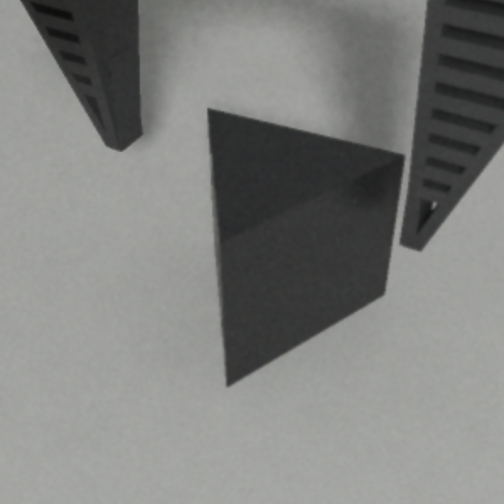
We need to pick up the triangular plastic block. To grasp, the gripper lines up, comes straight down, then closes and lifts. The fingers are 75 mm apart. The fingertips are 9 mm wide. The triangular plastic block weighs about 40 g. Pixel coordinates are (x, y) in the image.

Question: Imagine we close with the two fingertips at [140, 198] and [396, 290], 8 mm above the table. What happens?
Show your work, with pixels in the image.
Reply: Way in: clear.
The fingers overlap it by 35 mm from their tips.
Width at the pads: 45 mm
Once gripped, the pads press on it head-on.
Weight: about 40 g
Center of mass: [276, 239], 13 mm horizontally from the middle of where it's gripped
The pads can hold that.
Answer: It's held firmly, and lifts cleanly.
